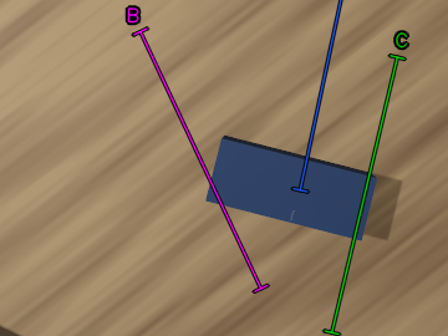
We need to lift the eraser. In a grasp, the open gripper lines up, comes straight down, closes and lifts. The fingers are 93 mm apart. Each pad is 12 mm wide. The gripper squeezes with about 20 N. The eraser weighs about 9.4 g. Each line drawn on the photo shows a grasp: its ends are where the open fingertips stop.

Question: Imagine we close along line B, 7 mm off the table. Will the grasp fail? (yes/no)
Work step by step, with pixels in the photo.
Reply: Open fingertips: (140, 31) and (260, 288)
Way in: clear.
The fingers overlap it by 5 mm from their tips.
They meet a corner or a slope.
That's too steep for friction to hold.
Answer: yes
